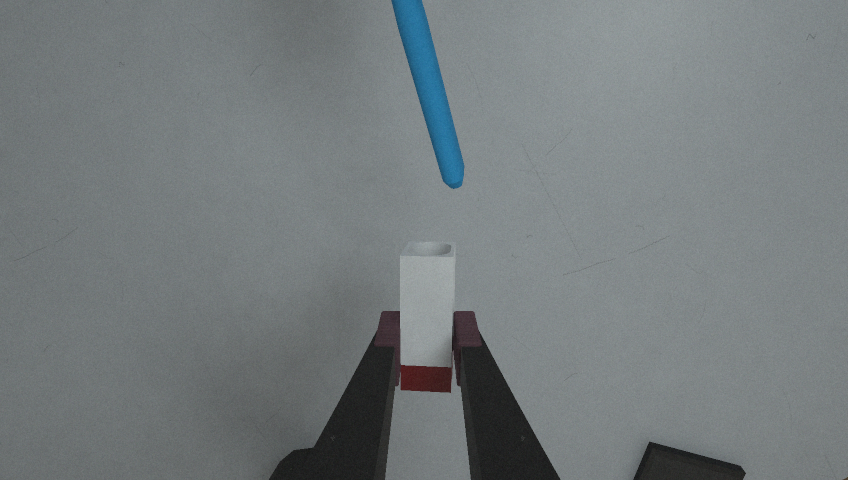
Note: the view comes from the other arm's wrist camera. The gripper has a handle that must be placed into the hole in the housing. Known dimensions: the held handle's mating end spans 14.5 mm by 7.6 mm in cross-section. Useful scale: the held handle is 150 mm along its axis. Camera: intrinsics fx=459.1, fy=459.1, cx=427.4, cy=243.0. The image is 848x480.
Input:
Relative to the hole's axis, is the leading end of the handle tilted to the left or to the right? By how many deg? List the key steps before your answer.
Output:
Leading end at (456, 182)
50 mm back along its center line: (417, 39)
If it were straight, that would be at (459, 32)
The difference has a component of 40.6 px to the left
At about 3.17 px/mm, that's 40.6 / 3.17 = 12.8 mm
Its rear end leans asin(12.8 / 50) = 15° that way, so its leading end points to the right
=> Right, 15 degrees

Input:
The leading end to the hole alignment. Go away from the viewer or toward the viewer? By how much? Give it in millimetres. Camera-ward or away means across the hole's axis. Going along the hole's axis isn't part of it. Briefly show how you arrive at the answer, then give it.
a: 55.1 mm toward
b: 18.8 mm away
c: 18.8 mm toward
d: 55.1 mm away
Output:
Leading end at (456, 182), hole at (429, 248)
Gap along the axis ≈ 20.5 mm
Pushed straight in, it lands at (455, 237)
Its miss has a component of 10.7 px away from the viewer
Scale that way ≈ 0.57 px/mm
Offset = 10.7 / 0.57 = 18.8 mm
=> c

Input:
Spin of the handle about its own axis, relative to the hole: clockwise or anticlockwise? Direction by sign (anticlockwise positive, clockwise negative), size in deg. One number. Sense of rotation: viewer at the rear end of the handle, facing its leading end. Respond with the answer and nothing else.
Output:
-3

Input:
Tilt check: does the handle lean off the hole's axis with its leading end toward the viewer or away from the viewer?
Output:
Away
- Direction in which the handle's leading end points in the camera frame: [0.27, 0.76, 0.60]
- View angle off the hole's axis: 78 degrees
